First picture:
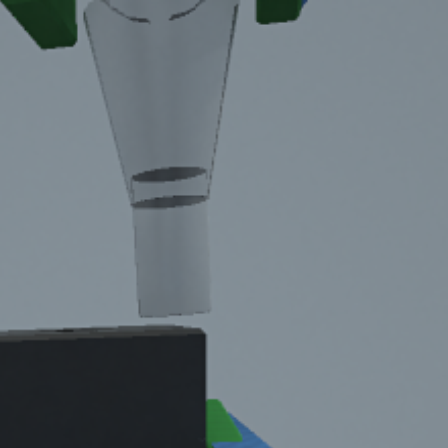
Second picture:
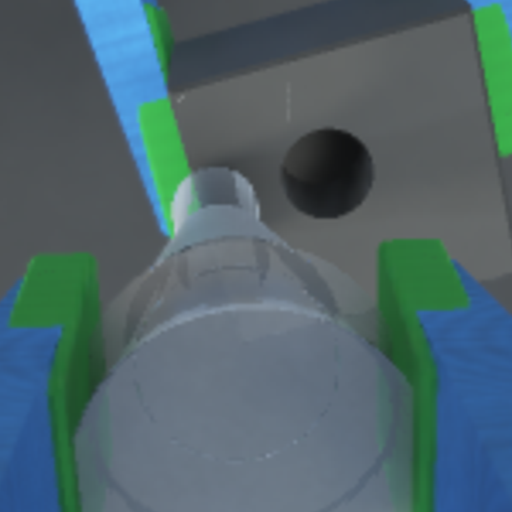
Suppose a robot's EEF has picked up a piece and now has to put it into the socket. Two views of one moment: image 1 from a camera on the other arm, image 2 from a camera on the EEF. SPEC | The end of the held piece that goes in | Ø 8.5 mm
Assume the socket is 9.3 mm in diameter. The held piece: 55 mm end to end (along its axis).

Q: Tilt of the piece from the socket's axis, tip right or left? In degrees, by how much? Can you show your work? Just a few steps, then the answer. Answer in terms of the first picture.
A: Tip at (175, 315)
30 mm back along its center line: (161, 38)
If it were straight, that would be at (173, 34)
The difference has a component of 11.1 px left
At about 9.18 px/mm, that's 11.1 / 9.18 = 1.2 mm
Its back end leans asin(1.2 / 30) = 2° that way, so its tip points right
Answer: Right, 2 degrees
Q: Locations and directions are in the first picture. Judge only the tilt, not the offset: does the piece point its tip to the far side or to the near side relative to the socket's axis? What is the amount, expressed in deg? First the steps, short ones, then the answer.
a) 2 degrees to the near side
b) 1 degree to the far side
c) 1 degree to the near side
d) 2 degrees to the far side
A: Tip at (175, 315)
30 mm back along its center line: (161, 38)
If it were straight, that would be at (173, 34)
The difference has a component of 2.4 px to the far side
At about 3.04 px/mm, that's 2.4 / 3.04 = 0.8 mm
Its back end leans asin(0.8 / 30) = 2° that way, so its tip points to the near side
Answer: a
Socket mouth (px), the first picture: (76, 330)
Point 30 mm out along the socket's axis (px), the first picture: (67, 52)
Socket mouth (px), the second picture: (327, 174)
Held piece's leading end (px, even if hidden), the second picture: (215, 207)
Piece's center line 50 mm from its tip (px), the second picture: (247, 441)
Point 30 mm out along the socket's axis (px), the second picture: (355, 277)
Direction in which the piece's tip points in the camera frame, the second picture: [-0.06, -0.45, 0.89]
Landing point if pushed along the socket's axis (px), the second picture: (215, 203)
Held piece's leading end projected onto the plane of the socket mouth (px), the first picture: (175, 326)
